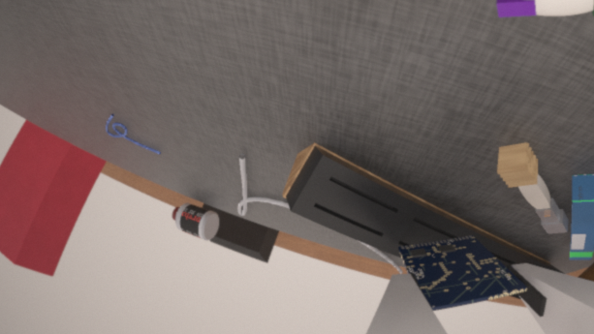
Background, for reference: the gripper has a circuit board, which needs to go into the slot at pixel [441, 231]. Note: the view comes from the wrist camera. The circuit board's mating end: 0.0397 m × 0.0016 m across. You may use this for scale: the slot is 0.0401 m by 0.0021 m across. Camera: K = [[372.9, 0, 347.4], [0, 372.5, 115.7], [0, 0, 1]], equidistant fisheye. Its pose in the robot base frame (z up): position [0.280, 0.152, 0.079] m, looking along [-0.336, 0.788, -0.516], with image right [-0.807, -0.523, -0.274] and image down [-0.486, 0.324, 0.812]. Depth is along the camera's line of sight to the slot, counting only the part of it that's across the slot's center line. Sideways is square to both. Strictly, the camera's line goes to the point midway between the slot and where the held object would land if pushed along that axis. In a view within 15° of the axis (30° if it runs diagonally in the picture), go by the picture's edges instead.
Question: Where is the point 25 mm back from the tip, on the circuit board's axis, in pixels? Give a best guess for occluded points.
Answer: (448, 260)
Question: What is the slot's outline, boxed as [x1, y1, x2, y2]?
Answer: [412, 217, 466, 243]
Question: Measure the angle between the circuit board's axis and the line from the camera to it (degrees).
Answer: 24
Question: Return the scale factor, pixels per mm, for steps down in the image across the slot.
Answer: 1.9
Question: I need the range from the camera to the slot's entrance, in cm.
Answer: 20.6 cm
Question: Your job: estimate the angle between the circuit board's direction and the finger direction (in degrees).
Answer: 0
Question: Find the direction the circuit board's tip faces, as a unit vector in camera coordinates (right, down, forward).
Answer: [0.00, 0.00, 1.00]
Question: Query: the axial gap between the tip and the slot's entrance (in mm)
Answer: 7.9
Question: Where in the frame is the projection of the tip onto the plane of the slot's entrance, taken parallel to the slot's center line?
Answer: (429, 236)
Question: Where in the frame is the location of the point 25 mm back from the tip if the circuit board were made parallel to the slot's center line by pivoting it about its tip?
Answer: (461, 266)
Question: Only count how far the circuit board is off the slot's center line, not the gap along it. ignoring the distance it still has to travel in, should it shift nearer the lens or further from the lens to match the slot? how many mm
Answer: further from the lens, 4.0 mm
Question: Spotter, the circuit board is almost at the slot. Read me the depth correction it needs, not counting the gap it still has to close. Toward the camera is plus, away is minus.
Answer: -4.0 mm
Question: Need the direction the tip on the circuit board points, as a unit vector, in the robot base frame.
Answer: [-0.34, 0.79, -0.52]
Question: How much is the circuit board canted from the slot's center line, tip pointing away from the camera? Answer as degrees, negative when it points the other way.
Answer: 18
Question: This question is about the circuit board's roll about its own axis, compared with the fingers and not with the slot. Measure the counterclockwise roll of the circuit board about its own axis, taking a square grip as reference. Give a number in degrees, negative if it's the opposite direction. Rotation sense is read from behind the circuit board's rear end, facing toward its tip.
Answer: 6
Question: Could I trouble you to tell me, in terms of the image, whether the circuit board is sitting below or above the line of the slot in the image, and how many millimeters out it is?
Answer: Below, 6.1 mm
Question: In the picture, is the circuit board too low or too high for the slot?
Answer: It's too low in the picture.
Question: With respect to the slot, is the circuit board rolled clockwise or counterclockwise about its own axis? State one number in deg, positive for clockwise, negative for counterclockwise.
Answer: -36
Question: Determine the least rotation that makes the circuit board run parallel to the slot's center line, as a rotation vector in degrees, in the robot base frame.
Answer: [0, -10, -15]
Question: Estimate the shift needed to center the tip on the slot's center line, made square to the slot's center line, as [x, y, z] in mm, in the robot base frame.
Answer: [-5.3, -2.8, -4.1]
